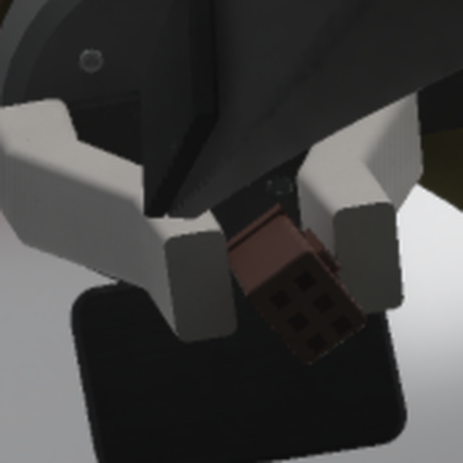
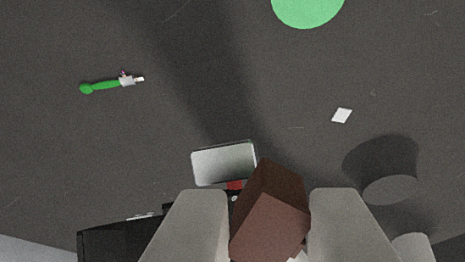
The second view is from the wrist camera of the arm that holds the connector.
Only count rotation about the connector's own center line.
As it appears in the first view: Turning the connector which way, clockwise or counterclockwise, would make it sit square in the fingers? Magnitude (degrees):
clockwise, 30 degrees
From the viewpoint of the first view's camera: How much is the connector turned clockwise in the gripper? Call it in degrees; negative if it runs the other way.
-30
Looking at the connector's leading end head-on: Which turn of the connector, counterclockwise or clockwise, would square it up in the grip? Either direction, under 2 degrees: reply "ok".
clockwise
